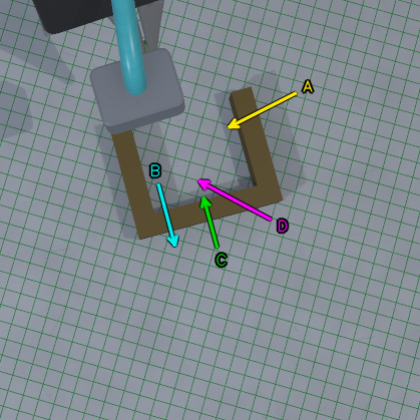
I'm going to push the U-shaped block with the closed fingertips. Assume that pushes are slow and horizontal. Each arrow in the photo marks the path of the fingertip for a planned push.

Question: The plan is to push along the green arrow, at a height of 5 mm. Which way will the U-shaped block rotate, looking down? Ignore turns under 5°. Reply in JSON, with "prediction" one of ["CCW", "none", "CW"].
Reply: {"prediction": "none"}
